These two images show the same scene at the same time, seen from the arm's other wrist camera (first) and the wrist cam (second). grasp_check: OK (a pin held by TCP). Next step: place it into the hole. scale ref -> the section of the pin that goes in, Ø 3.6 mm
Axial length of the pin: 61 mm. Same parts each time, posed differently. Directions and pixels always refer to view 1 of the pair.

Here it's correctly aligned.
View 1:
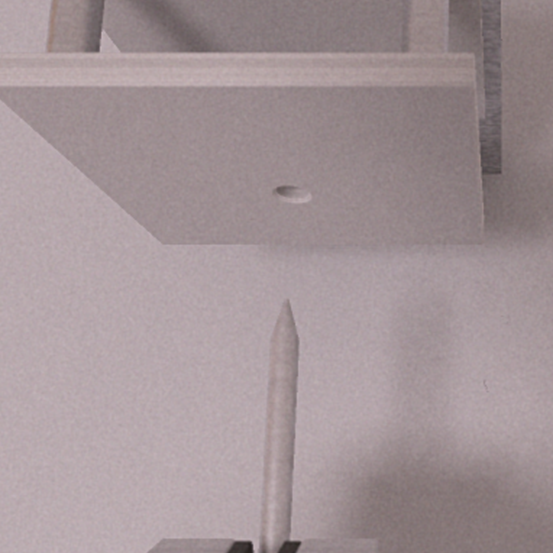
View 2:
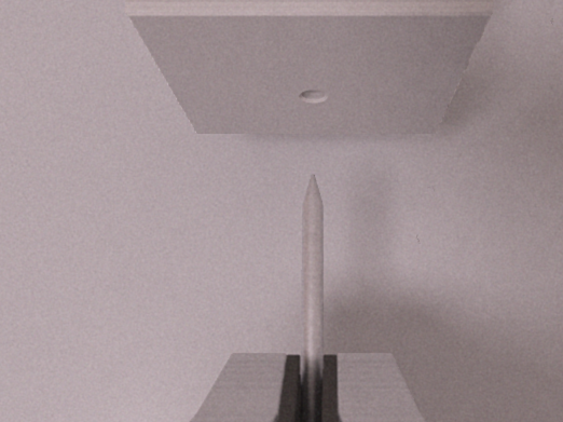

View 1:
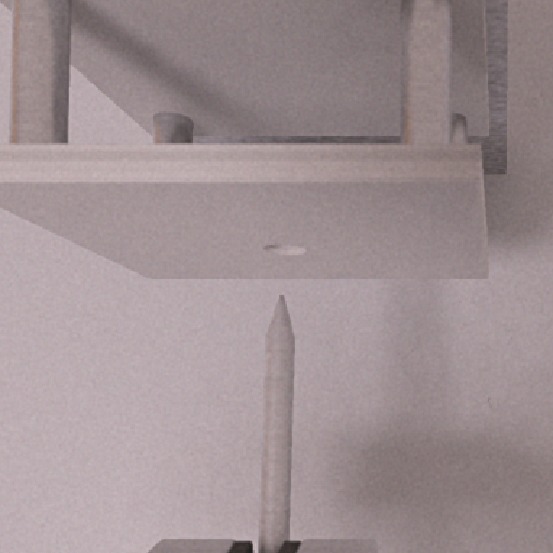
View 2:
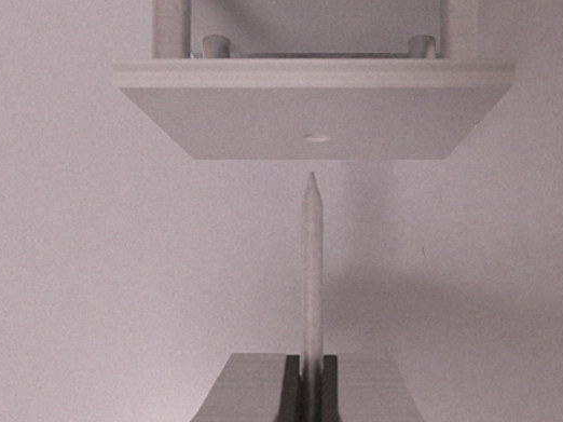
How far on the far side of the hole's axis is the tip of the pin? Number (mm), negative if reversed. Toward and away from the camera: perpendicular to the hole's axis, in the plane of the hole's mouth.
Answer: 2.3
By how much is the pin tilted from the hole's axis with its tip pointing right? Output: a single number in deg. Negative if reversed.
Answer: 1
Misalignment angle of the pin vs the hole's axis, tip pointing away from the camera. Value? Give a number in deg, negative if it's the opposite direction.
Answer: 5
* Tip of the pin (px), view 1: [281, 295]
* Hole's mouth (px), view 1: [285, 249]

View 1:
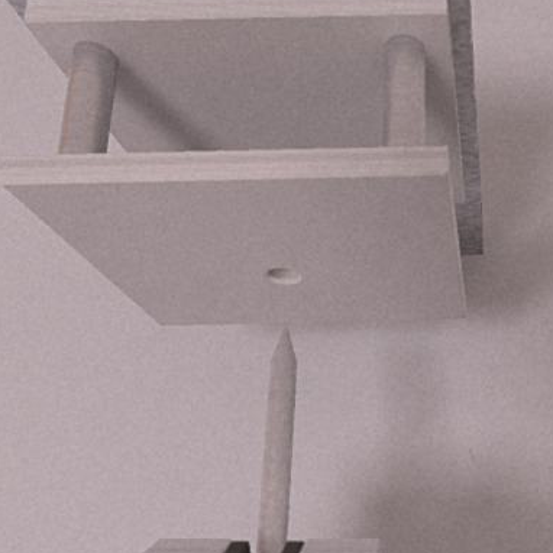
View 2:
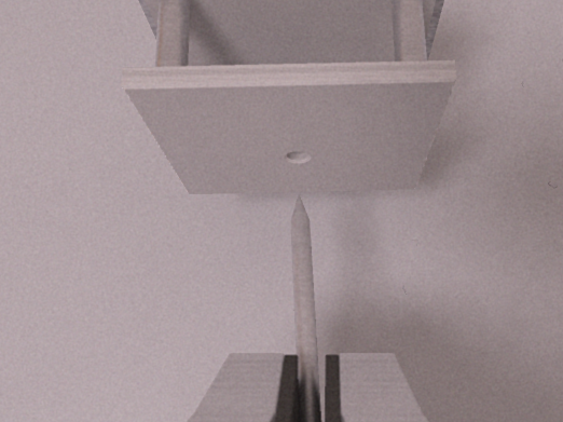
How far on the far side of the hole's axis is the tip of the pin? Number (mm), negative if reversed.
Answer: 2.5
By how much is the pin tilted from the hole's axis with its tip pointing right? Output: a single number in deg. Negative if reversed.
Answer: 1
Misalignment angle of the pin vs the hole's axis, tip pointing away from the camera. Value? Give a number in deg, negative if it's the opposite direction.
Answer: 10
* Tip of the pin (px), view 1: [286, 329]
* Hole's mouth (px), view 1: [283, 276]

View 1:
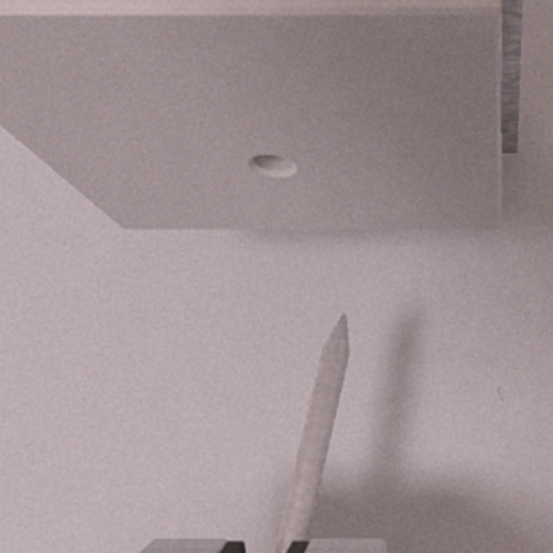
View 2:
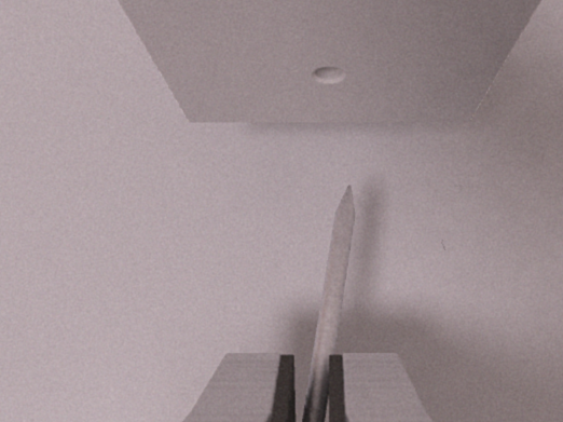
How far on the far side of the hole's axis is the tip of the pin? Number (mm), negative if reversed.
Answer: 19.6
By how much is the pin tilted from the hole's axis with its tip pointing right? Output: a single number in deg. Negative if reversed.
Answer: 10
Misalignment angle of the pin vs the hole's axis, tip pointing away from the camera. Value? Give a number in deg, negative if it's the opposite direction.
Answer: 5
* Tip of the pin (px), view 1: [344, 313]
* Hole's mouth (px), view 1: [272, 166]

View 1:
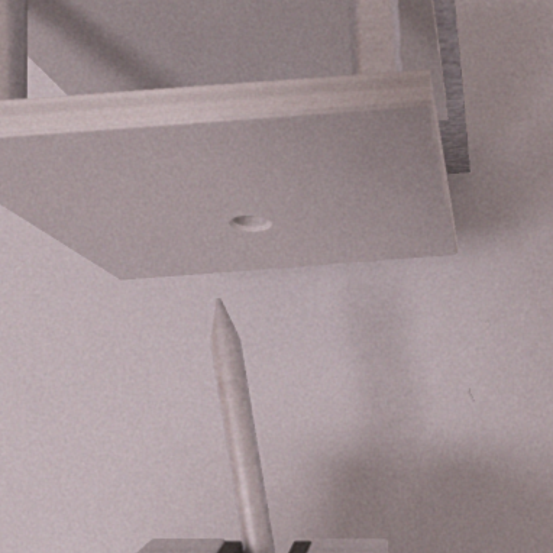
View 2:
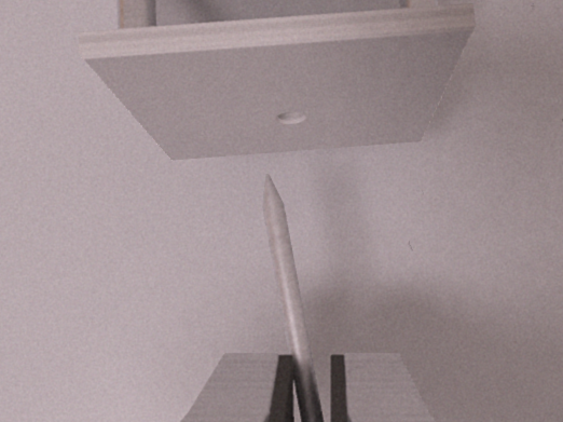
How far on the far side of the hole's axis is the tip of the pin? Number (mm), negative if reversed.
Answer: 2.3
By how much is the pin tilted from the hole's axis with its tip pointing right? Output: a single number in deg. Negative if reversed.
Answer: -7
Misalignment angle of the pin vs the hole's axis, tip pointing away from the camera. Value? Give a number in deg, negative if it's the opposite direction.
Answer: -1
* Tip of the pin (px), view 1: [218, 298]
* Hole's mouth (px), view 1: [250, 223]
